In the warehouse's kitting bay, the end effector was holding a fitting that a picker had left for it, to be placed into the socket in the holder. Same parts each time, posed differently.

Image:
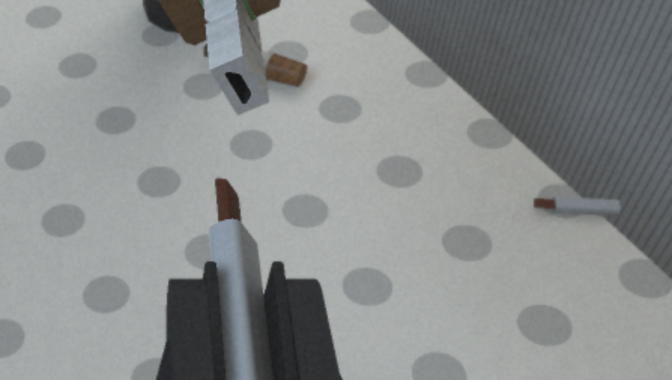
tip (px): (228, 188)
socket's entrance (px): (239, 86)
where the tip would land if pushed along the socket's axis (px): (219, 89)

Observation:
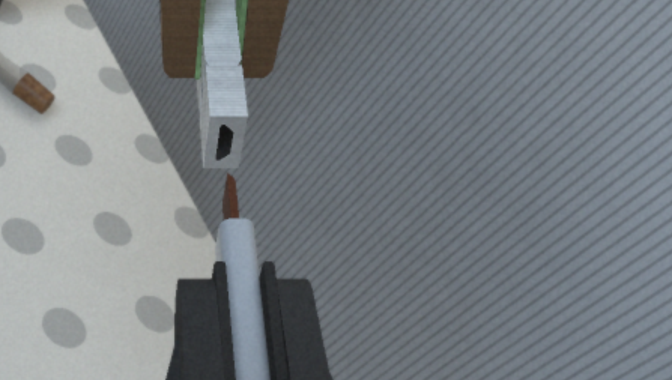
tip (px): (228, 186)
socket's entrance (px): (224, 142)
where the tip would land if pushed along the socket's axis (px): (224, 142)

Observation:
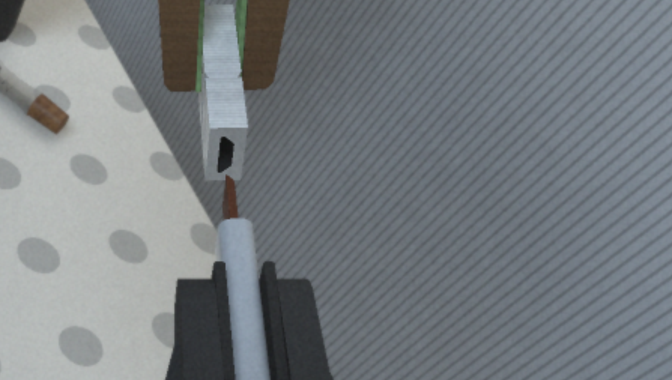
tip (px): (228, 188)
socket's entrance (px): (225, 154)
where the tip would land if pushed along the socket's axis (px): (225, 155)

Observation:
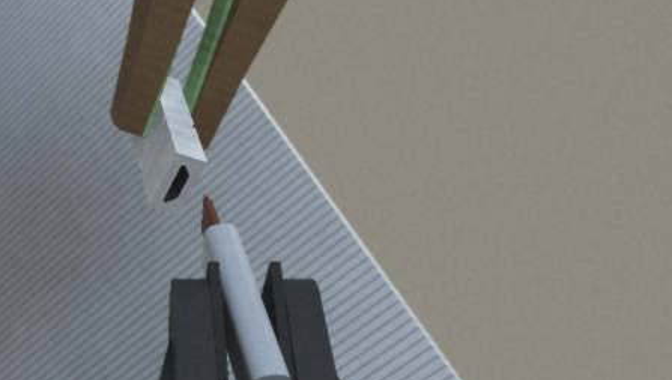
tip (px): (206, 210)
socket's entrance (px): (177, 185)
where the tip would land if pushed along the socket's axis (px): (190, 163)

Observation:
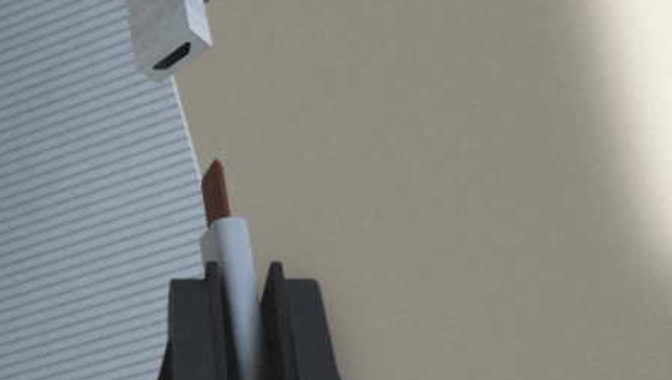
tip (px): (212, 168)
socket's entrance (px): (173, 57)
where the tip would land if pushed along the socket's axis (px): (189, 46)

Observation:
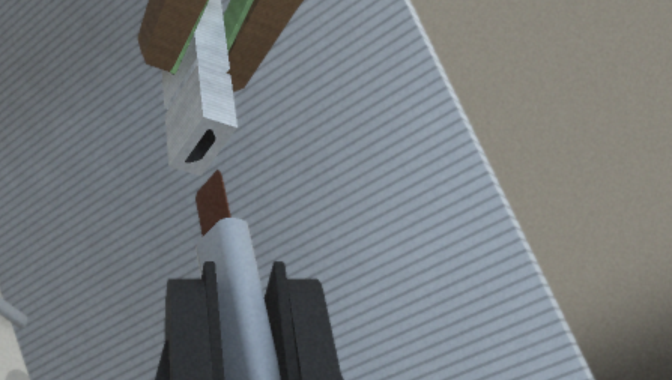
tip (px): (210, 181)
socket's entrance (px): (202, 147)
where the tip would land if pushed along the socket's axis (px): (207, 155)

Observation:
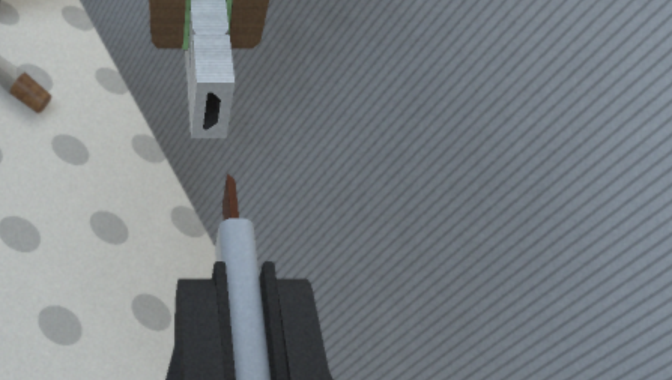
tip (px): (228, 187)
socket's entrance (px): (212, 111)
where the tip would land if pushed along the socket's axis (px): (222, 127)

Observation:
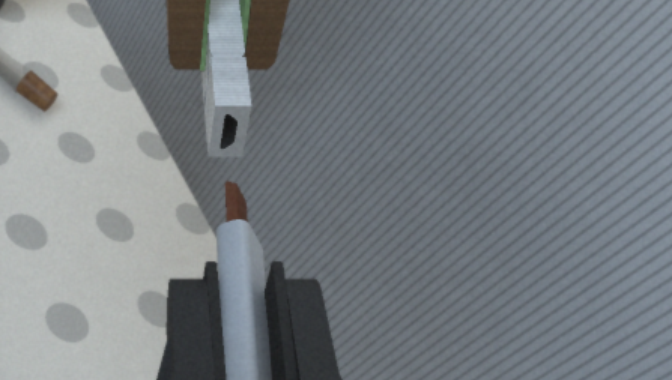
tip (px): (237, 192)
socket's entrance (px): (229, 132)
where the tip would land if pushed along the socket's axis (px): (230, 125)
